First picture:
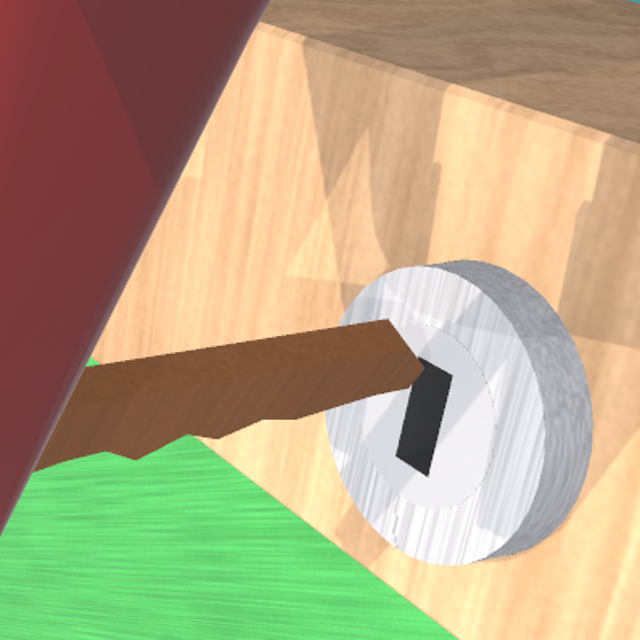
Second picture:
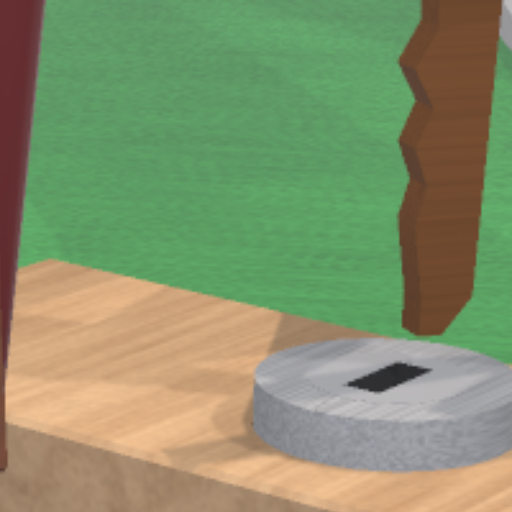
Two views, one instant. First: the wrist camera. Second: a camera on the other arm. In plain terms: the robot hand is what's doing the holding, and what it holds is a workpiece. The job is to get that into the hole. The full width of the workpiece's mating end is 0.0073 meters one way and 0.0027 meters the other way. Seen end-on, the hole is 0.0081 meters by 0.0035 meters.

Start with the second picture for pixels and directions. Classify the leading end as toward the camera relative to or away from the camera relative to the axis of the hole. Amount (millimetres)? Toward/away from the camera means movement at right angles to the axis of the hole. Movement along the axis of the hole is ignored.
away, 3.8 mm

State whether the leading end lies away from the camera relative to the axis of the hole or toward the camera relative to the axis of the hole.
away

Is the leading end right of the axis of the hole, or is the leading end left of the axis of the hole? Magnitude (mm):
right, 2.5 mm

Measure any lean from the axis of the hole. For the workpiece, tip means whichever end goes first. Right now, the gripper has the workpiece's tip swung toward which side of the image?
Left

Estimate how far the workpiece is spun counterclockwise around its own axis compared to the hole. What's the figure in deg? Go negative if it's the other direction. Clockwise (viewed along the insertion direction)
-26

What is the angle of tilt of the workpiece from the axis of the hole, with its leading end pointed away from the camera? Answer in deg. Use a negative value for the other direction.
1
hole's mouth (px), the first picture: [423, 417]
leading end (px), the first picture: [405, 363]
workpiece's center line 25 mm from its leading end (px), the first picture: [100, 417]
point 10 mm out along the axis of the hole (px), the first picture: [309, 436]
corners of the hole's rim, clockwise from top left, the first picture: [418, 355], [453, 375], [428, 477], [395, 456]
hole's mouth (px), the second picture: [388, 377]
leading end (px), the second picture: [421, 330]
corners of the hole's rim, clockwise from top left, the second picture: [342, 385], [398, 362], [434, 370], [378, 394]
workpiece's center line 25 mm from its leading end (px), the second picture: [451, 17]
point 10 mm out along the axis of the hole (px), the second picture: [393, 255]
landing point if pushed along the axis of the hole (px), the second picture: [419, 364]
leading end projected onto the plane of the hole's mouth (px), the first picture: [437, 358]

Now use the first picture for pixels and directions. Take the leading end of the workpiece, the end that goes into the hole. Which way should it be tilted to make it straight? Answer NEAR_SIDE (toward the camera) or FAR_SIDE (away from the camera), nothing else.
NEAR_SIDE

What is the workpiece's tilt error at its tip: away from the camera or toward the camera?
The tip is off by 3° away from the camera.
